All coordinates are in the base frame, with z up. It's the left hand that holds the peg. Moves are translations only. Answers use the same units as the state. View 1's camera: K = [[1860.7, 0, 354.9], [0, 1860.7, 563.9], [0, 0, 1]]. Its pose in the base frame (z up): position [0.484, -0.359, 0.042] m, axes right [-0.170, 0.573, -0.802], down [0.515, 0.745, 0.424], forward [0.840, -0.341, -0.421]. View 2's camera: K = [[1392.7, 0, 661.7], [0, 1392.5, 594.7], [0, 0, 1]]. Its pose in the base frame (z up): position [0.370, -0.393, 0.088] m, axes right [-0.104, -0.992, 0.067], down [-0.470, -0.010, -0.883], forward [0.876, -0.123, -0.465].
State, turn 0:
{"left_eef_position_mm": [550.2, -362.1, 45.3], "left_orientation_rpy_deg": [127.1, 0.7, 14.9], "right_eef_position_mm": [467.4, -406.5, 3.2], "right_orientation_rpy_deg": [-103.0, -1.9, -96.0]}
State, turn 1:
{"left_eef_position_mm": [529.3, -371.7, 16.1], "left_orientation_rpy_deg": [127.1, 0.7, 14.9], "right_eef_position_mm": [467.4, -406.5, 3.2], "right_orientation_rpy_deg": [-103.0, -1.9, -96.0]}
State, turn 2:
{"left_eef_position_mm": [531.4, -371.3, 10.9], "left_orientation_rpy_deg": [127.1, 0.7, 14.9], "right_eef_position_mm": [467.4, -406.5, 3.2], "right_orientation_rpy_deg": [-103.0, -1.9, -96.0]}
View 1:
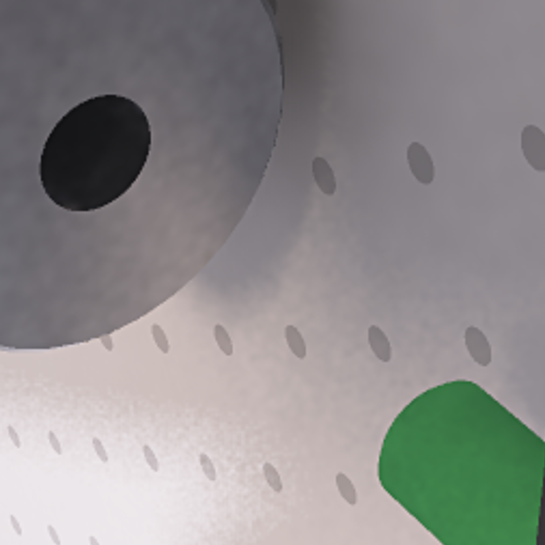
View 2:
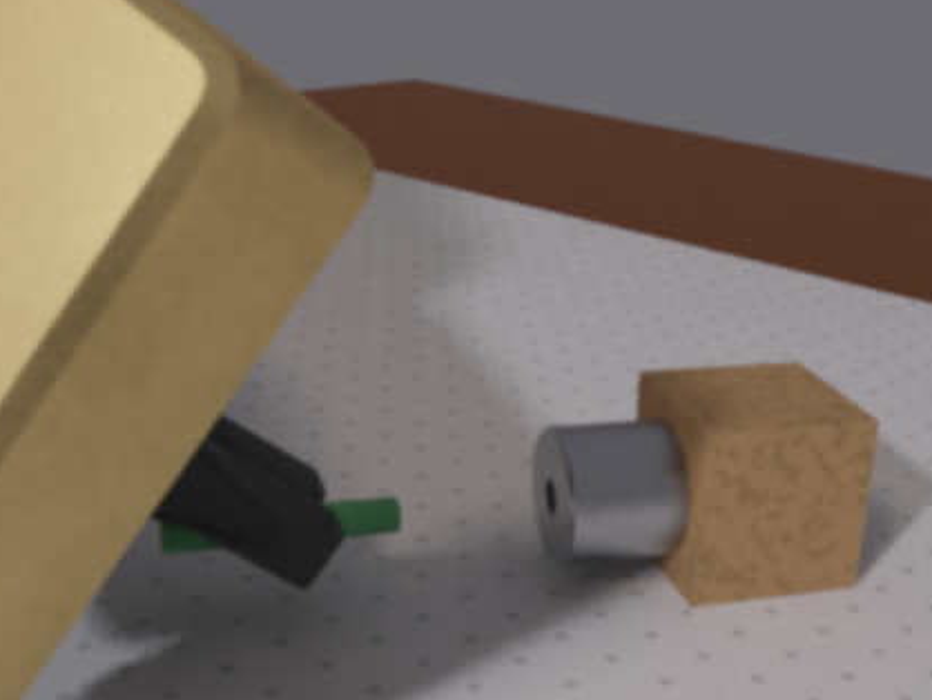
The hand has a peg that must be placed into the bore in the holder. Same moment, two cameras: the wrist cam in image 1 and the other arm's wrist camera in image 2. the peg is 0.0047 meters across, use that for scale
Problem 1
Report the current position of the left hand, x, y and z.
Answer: [531.4, -371.3, 10.9]
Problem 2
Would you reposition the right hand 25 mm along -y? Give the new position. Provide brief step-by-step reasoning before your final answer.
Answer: Now at [467.4, -406.5, 3.2]
Move by [0.0, -25.0, 0.0]
x: 467.4 + 0.0 = 467.4
y: -406.5 - 25.0 = -431.5
z: 3.2 + 0.0 = 3.2
Answer: [467.4, -431.5, 3.2]
